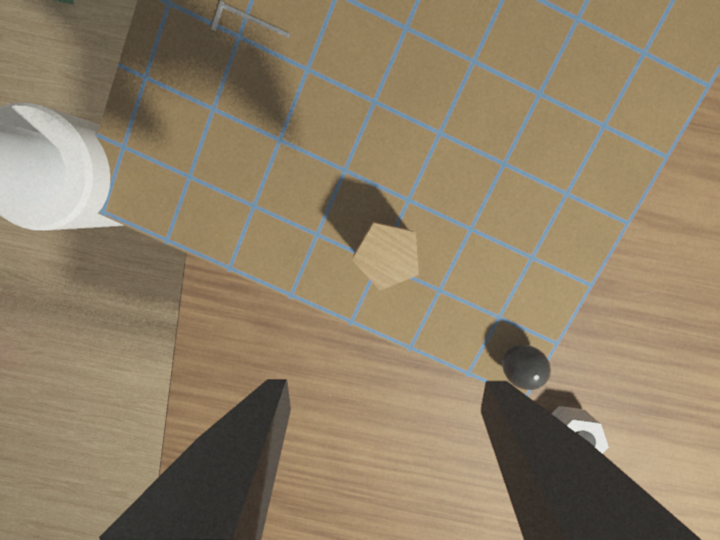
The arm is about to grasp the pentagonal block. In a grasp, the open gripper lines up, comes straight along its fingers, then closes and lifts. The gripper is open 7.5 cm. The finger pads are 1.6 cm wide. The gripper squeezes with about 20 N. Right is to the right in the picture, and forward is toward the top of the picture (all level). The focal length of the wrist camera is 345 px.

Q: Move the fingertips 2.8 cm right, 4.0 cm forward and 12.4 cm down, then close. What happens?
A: A finger hits the pentagonal block on the way in.

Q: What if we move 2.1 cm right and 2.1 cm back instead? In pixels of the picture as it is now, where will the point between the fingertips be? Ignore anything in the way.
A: (436, 444)

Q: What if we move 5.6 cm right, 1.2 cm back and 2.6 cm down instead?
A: (502, 391)

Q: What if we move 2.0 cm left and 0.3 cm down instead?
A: (334, 390)

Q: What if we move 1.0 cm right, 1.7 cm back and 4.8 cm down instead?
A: (398, 377)
